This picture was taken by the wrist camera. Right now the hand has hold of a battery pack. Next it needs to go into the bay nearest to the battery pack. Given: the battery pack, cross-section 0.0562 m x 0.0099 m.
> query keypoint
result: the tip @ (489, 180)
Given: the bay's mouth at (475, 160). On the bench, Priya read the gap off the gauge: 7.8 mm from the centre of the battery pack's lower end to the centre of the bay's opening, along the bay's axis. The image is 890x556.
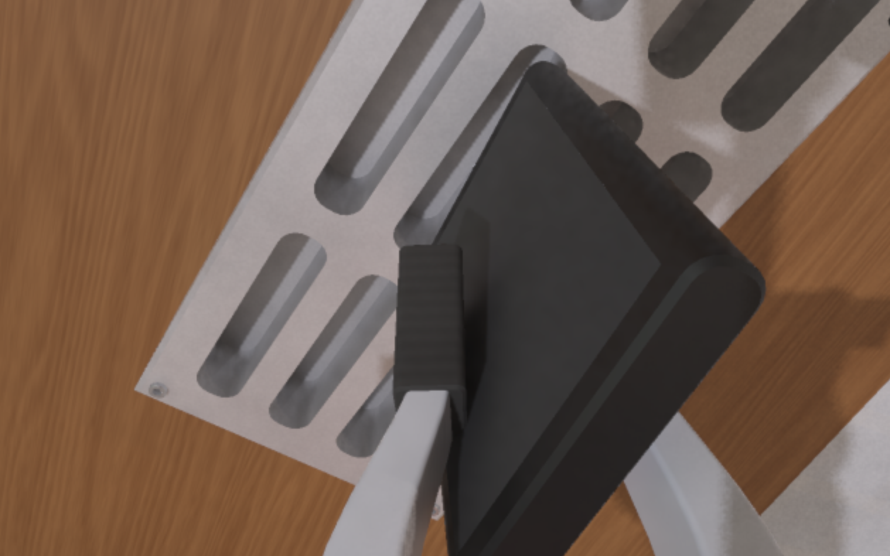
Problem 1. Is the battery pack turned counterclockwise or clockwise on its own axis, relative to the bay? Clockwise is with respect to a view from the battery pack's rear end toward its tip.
Counterclockwise

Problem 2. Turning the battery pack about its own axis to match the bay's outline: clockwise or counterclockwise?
Clockwise

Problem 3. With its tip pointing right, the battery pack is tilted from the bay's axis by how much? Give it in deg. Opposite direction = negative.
-5

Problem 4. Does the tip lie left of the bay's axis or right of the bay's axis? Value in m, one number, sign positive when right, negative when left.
0.0028

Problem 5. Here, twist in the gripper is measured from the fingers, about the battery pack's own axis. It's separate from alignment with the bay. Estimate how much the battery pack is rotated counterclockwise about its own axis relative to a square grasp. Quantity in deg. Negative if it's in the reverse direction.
-29

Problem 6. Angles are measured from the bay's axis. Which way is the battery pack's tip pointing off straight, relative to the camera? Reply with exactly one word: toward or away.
away

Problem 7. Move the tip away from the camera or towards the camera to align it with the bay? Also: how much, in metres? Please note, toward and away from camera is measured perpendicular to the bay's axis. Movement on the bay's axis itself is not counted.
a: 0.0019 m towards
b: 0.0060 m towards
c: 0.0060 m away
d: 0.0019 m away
a

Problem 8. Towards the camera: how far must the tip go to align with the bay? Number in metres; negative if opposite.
0.0019
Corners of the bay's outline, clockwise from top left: (530, 34), (577, 68), (428, 265), (385, 240)
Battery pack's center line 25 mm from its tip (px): (506, 227)
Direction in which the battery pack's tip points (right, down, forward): [-0.10, -0.48, 0.87]
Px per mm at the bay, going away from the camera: 4.1
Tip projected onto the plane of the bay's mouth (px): (488, 166)
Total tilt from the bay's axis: 6 deg
